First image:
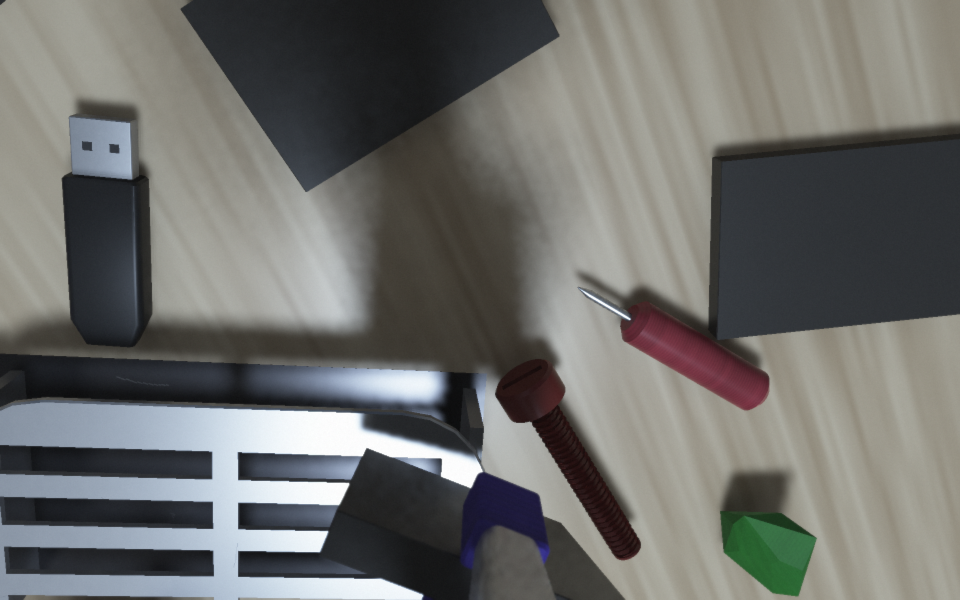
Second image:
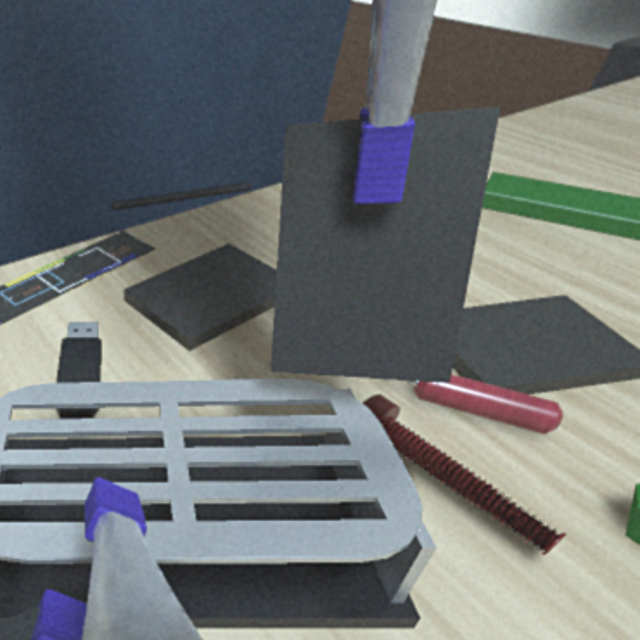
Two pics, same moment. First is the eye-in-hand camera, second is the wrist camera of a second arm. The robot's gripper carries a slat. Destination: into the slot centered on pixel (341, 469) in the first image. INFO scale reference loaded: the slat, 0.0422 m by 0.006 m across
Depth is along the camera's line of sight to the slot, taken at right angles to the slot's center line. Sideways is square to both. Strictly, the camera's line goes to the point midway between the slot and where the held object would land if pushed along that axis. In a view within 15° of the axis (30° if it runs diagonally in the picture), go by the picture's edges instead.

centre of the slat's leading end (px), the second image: [354, 373]
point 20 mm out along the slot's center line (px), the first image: [332, 519]
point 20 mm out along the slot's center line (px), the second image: [266, 350]
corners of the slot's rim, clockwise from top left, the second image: [177, 401], [329, 399], [336, 414], [179, 417]
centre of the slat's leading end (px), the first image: [458, 499]
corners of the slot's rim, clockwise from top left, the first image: [237, 452], [442, 458], [440, 485], [237, 480]
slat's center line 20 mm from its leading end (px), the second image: [363, 299]
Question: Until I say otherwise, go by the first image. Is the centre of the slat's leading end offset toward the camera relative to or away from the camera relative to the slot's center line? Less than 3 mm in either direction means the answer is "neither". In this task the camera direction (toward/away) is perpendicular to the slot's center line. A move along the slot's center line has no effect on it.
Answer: neither
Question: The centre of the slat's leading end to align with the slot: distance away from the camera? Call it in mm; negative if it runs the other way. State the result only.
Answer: -0.5
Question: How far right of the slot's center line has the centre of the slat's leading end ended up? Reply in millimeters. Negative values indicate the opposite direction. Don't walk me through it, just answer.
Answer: +24.3
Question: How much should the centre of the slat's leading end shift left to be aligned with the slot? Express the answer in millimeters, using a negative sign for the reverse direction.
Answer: +24.3
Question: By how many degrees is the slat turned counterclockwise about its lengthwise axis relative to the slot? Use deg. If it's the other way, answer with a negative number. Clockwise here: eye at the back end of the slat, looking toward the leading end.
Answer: -19
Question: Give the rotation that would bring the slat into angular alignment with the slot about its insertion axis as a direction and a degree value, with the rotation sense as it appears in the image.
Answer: anticlockwise 19 deg
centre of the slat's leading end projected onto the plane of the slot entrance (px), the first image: [455, 472]
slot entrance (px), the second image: [255, 408]
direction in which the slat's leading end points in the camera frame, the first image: [-0.08, 0.06, 0.99]
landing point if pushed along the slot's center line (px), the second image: [343, 406]
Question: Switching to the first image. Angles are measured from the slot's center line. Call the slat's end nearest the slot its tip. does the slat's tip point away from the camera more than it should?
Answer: yes
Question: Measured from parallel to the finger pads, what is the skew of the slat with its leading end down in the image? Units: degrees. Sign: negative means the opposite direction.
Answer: +13
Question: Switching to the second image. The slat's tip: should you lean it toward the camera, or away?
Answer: away
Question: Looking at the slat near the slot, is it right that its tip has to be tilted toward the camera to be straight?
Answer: No
